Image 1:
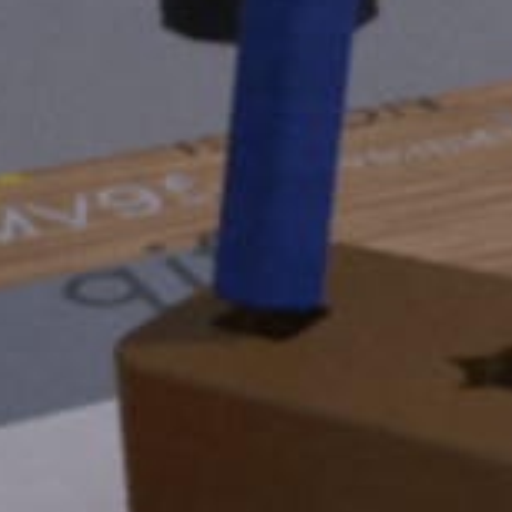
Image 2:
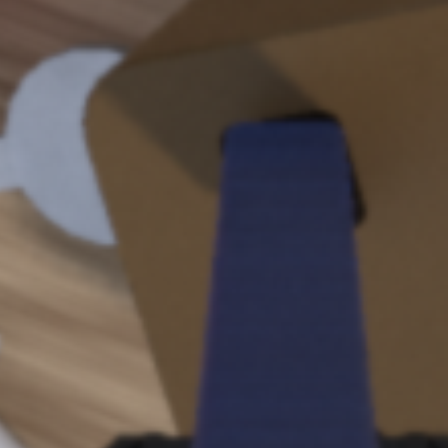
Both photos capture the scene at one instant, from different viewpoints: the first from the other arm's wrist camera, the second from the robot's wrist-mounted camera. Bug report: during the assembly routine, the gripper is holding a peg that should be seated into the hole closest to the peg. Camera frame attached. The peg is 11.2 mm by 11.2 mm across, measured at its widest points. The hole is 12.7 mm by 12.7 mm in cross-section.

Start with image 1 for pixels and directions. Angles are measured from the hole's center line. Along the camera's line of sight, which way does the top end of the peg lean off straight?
Away from the camera
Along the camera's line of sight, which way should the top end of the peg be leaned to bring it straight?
Toward the camera
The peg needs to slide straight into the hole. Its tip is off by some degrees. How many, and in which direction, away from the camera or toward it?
14 degrees, toward the camera.
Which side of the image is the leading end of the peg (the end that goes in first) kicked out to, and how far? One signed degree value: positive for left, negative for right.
9°
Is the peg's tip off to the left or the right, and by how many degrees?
The left, 9°
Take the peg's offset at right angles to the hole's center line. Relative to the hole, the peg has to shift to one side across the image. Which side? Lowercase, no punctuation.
right
